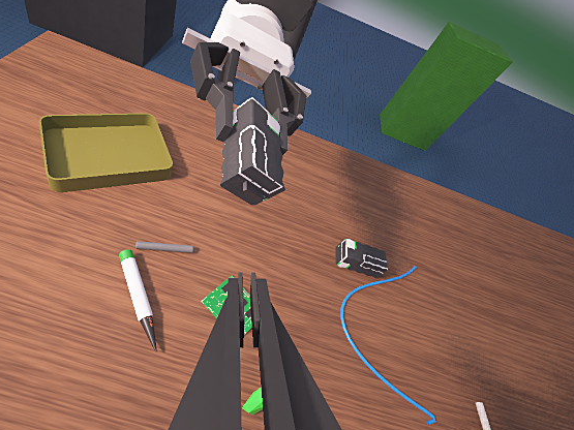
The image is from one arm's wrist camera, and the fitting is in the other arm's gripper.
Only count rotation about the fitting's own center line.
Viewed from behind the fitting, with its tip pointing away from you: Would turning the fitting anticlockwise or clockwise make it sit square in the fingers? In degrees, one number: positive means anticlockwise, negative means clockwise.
-19
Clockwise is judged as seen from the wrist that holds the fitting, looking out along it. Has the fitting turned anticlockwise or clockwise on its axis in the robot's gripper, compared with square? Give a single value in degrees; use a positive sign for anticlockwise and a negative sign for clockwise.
19
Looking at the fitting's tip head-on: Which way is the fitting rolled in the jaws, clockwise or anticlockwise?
clockwise
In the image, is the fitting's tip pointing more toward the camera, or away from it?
toward
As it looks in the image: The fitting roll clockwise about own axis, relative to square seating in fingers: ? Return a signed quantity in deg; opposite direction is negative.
19
